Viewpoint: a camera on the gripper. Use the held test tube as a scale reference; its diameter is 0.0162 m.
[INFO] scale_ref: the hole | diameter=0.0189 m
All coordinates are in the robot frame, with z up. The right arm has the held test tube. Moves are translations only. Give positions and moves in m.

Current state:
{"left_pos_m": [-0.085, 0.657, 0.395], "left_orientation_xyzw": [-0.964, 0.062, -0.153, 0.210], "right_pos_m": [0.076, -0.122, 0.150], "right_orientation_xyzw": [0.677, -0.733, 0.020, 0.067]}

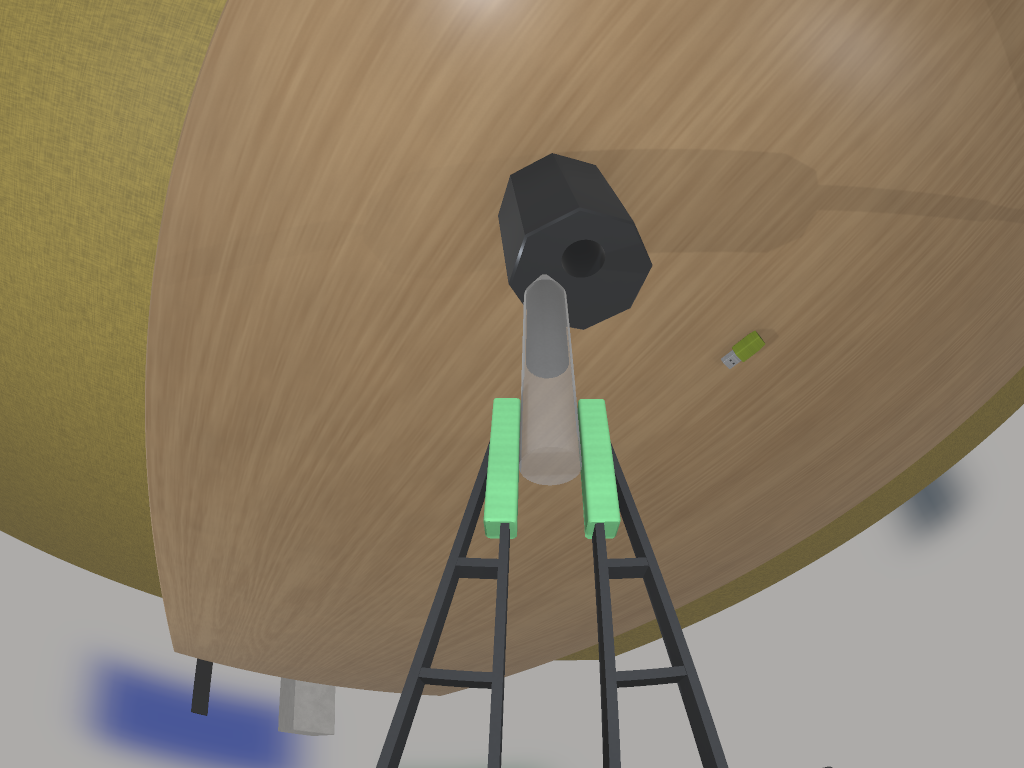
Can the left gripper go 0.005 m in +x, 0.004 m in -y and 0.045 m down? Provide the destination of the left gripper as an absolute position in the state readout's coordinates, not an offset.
[-0.080, 0.653, 0.350]

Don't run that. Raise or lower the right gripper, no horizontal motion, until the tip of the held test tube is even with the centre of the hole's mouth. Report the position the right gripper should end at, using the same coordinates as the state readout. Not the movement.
[0.076, -0.122, 0.141]

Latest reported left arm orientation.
[-0.964, 0.062, -0.153, 0.210]
